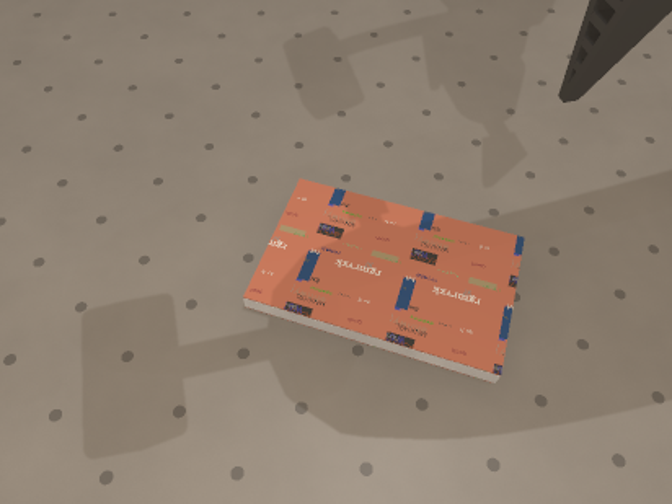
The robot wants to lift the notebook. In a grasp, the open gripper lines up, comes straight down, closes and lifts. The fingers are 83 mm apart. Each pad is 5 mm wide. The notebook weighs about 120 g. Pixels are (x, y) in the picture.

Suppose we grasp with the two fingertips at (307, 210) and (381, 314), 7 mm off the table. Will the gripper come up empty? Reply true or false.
true
